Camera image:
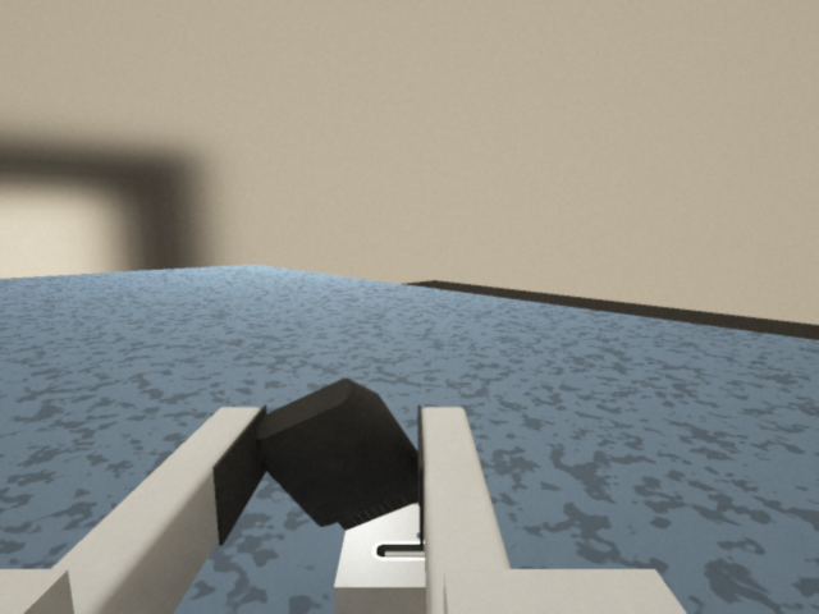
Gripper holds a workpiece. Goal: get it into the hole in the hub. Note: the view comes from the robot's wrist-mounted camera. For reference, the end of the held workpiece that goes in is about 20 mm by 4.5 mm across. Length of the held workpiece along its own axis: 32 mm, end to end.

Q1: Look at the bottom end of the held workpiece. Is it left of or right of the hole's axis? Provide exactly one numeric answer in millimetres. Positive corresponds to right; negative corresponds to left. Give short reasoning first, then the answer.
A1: Tip at [384, 507], hole at [421, 550]
Gap along the axis ≈ 11.2 mm
Pushed straight in, it lands at [384, 554]
Its miss has a component of 36.7 px left
Scale that way ≈ 4.5 px/mm
Offset = 36.7 / 4.5 = 8.2 mm
Answer: -8.2

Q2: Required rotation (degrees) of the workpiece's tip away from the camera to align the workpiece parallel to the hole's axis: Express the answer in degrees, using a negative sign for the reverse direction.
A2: -20

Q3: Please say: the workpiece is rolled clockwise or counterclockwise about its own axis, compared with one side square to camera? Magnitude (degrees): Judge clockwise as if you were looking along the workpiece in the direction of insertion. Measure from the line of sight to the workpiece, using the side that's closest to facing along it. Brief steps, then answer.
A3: Across its tip, its midline runs from [343, 524] to [425, 491]
Square to the camera, that would run from [347, 542] to [418, 475]
So it's rolled about 29° clockwise
Answer: clockwise, 29°

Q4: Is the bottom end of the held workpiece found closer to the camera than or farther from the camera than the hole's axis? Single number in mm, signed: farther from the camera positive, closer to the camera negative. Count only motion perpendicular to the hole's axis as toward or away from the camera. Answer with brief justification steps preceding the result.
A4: Tip at [384, 507], hole at [421, 550]
Gap along the axis ≈ 11.2 mm
Pushed straight in, it lands at [384, 554]
Its miss has a component of 3.0 px closer to the camera
Scale that way ≈ 3.05 px/mm
Offset = 3.0 / 3.05 = 1.0 mm
Answer: -1.0

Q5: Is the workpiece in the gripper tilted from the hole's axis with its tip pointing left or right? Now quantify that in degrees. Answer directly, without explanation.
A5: right, 27°

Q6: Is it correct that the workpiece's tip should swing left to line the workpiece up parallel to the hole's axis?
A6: yes

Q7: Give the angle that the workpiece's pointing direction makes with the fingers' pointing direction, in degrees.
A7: 72°

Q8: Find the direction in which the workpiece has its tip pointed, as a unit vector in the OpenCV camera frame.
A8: [0.44, 0.77, 0.46]

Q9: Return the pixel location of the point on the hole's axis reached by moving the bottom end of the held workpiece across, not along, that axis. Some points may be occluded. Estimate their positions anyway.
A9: [421, 504]
